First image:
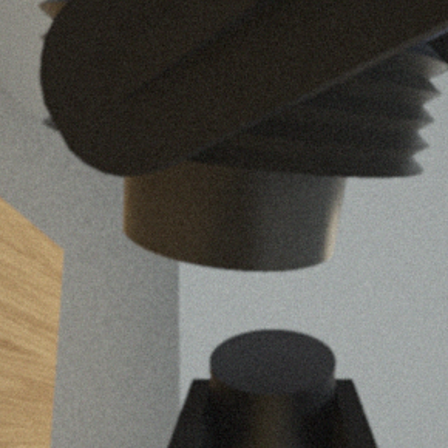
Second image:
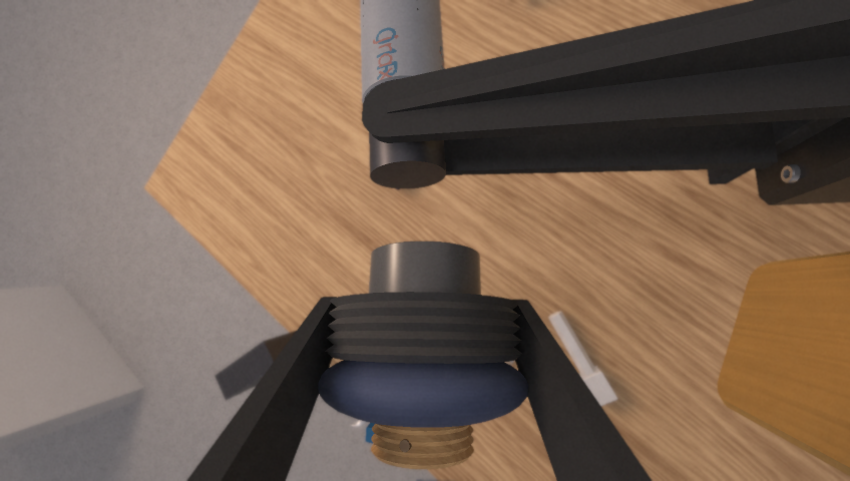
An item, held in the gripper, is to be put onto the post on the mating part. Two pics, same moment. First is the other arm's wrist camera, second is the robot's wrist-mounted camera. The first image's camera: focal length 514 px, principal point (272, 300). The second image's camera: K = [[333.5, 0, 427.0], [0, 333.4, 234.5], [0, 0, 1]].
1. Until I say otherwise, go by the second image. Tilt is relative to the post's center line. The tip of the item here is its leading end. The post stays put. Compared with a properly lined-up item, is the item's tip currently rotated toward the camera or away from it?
The tip is rotated 7° away from the camera.

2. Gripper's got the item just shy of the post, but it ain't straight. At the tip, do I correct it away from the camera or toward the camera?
Toward

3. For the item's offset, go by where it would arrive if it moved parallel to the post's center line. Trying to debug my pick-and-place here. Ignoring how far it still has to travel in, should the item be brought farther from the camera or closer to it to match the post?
Closer

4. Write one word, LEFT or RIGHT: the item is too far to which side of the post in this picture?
RIGHT

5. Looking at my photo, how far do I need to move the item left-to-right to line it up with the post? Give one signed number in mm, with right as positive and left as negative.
-4.2 mm

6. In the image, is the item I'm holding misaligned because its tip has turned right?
Yes

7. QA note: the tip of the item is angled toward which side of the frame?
Right

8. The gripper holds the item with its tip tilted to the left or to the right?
The tip is tilted to the right.
